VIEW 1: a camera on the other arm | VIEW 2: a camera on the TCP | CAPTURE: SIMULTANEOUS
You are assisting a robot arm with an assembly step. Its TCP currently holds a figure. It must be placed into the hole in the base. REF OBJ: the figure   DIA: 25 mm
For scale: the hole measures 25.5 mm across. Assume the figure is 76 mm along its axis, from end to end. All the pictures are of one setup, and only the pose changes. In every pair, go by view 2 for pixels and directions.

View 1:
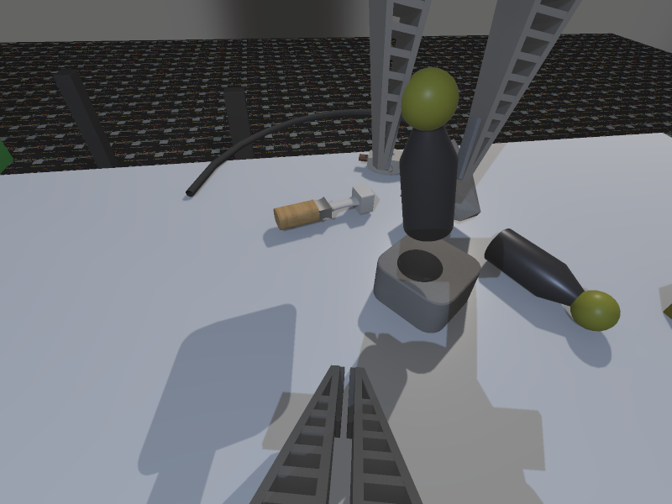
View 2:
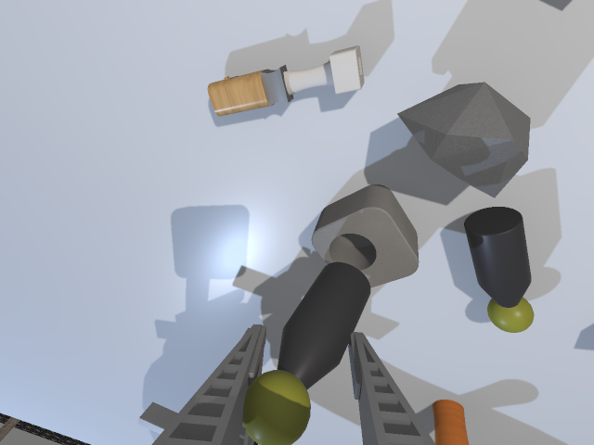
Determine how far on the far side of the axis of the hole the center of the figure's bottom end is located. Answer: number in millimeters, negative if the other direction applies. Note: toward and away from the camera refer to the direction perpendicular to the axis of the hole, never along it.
-2.5

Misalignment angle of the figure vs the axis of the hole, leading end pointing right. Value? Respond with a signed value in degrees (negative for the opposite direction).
+12

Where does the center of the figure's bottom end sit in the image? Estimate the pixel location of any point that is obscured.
x=345, y=283

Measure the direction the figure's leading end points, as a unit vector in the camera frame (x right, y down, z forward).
[0.46, -0.49, 0.74]

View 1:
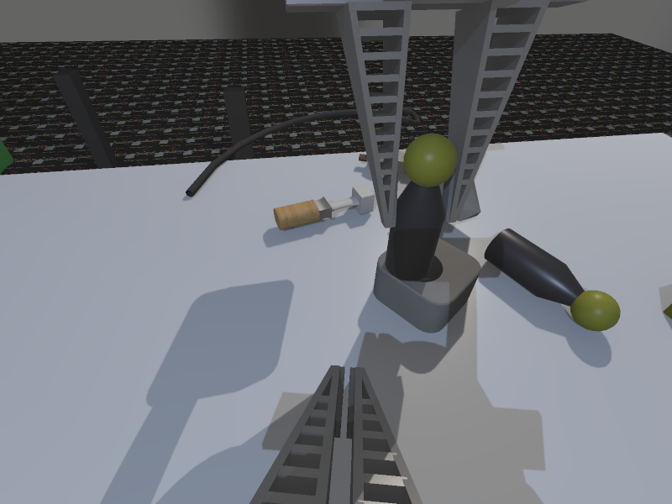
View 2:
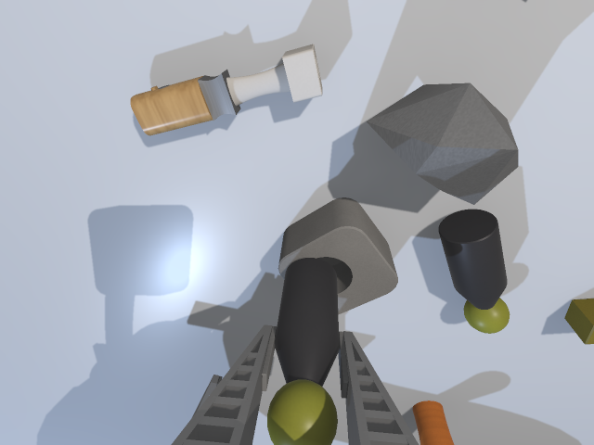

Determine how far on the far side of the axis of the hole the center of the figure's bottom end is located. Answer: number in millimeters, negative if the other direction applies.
-0.8

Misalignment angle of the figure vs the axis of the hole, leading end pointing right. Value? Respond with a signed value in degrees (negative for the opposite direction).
+1

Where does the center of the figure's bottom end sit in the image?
x=310, y=276

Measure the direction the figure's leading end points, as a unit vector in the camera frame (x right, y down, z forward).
[0.08, -0.56, 0.82]
